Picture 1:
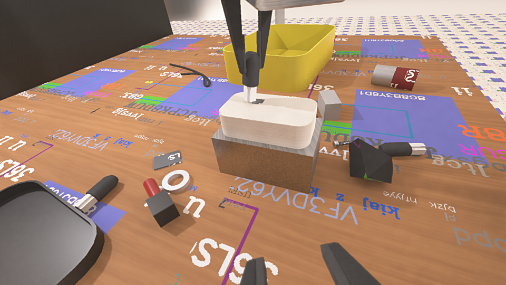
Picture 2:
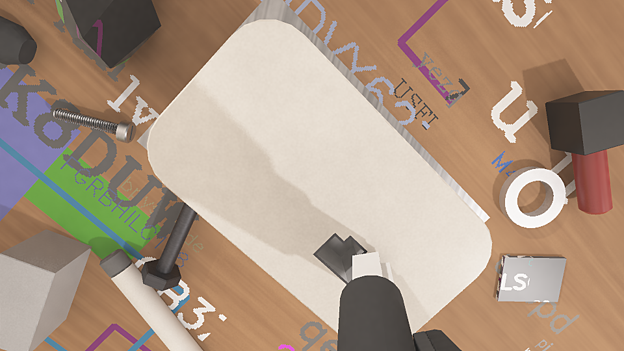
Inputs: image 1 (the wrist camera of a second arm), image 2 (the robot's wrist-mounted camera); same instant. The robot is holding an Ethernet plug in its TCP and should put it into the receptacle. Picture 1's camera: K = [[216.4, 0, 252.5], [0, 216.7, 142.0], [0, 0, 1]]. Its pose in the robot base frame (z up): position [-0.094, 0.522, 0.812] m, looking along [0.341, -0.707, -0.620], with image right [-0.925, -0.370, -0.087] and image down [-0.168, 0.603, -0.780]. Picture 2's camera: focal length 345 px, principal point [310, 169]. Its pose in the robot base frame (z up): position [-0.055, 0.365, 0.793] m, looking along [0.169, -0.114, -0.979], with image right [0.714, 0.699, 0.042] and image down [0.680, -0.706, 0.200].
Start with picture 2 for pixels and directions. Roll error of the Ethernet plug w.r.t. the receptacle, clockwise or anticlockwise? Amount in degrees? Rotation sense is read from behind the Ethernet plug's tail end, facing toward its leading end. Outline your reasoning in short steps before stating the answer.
Across its leading end, its midline runs from [352, 276] to [386, 271]
Matched to the receptacle, that would run from [356, 284] to [382, 263]
So it's rolled about 33° clockwise
Final answer: 33° clockwise
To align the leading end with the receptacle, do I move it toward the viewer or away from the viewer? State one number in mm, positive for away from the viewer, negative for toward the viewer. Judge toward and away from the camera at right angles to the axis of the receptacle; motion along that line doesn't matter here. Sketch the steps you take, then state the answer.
Picture 2: leading end at [369, 273], receptacle at [341, 259]
Picture 1: leading end at [249, 99], receptacle at [257, 100]
Let g be the gap along the axis, d the offset away from picture 2's camera, and s the offset to the right in picture 2
s ≈ 5.5 mm
In picture 2 it looks 5.2 mm out along the axis: 0.46 g + 0.89 d - 0.06 s = 5.2
In picture 1 it looks 2.0 mm out along the axis: 0.89 g + 0.35 d - 0.3 s = 2.0
Solving: g = 2.1 mm, d = 5.1 mm
Final answer: -5.1
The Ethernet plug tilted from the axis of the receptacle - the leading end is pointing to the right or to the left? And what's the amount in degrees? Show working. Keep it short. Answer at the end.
Leading end at [369, 273]
20 mm back along its center line: [374, 325]
If it were straight, that would be at [390, 323]
The difference has a component of 15.6 px to the left
At about 5.02 px/mm, that's 15.6 / 5.02 = 3.1 mm
Its tail end leans asin(3.1 / 20) = 9° that way, so its leading end points to the right
Final answer: 9° right
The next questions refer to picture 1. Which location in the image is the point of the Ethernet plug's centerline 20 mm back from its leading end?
[250, 79]
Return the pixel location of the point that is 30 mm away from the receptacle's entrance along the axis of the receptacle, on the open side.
[254, 70]
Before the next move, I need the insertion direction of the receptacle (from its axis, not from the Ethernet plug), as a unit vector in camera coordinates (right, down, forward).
[0.09, 0.78, 0.62]
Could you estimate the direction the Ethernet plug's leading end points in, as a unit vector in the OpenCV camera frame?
[-0.05, 0.83, 0.56]
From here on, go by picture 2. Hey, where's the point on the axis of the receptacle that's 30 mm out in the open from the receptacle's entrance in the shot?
[364, 338]
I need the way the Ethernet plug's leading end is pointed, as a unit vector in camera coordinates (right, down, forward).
[0.12, -0.22, 0.97]
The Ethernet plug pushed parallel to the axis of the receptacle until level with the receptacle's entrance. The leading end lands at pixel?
[367, 269]
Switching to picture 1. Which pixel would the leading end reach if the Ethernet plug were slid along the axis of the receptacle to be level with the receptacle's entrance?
[249, 101]
